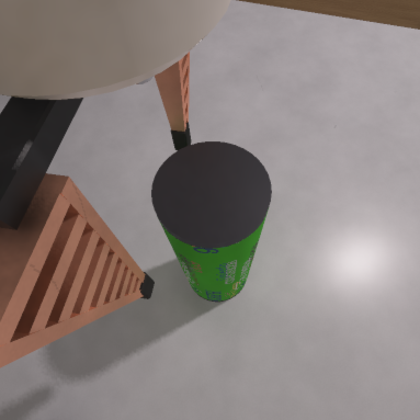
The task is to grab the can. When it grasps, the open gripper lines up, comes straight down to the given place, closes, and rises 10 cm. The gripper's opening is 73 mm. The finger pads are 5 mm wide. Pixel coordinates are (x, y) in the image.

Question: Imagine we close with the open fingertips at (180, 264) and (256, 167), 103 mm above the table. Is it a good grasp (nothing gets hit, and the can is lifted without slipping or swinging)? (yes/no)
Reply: yes
